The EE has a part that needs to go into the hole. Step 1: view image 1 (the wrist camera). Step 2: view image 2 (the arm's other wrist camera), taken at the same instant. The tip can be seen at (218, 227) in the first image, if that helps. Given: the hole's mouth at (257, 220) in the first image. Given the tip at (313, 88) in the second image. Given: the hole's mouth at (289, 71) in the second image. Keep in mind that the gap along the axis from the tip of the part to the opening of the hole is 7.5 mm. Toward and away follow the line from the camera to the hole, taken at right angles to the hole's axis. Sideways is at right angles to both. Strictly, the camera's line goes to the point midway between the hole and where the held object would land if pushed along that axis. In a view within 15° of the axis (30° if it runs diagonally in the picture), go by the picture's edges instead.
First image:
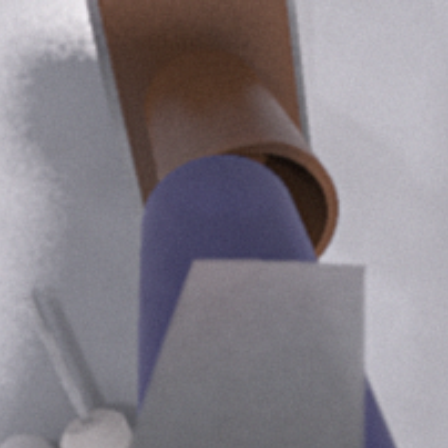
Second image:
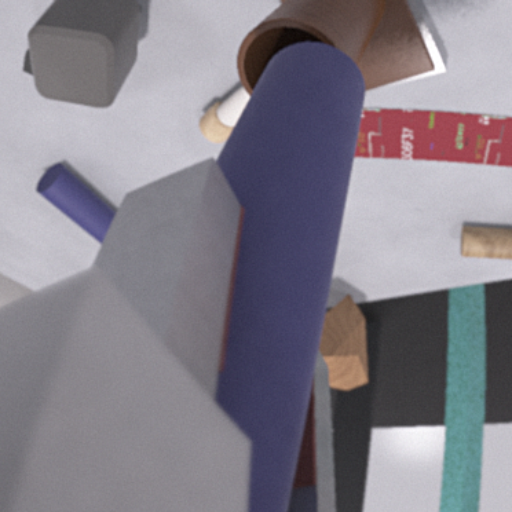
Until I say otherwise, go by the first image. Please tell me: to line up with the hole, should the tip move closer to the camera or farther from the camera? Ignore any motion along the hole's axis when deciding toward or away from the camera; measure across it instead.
Farther
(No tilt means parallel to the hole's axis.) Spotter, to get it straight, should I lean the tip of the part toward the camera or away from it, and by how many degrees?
Toward the camera, 5°
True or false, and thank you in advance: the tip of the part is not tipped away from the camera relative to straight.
False
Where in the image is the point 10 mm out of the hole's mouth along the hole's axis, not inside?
(269, 248)
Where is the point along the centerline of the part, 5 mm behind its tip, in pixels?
(220, 240)
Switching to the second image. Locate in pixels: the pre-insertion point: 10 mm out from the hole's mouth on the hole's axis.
(276, 88)
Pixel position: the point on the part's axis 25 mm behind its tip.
(292, 149)
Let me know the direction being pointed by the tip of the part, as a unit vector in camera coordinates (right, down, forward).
[0.18, -0.81, 0.56]
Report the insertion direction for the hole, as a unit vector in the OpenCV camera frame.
[0.27, -0.78, 0.57]
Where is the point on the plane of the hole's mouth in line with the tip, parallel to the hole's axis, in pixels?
(321, 75)
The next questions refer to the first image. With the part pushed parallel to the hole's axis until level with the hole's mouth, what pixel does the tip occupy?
(211, 208)
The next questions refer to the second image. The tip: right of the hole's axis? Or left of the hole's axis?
Right
